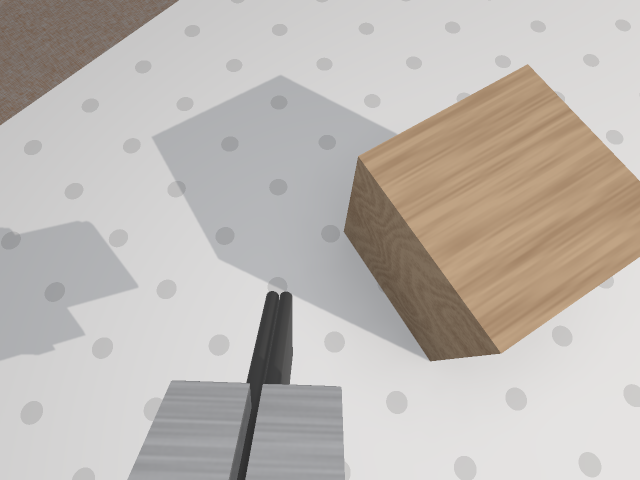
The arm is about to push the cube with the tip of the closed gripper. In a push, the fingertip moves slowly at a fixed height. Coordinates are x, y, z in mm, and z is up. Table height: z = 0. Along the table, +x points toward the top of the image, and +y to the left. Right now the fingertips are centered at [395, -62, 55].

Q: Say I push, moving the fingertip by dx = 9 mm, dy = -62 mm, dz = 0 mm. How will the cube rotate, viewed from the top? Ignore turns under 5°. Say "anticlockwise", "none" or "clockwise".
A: anticlockwise
